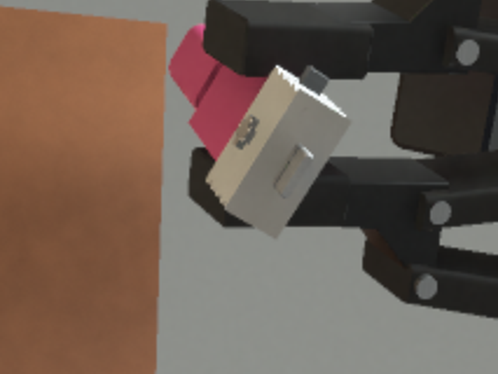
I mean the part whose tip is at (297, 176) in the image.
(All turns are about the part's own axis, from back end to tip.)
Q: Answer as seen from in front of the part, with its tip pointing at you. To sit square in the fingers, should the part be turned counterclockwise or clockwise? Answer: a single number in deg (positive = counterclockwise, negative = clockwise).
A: 26
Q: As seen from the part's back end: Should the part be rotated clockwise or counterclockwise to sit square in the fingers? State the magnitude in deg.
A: clockwise, 26°
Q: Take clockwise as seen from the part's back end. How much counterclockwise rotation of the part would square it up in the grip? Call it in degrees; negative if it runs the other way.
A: -26
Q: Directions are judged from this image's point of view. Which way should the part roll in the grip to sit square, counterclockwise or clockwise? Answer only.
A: counterclockwise
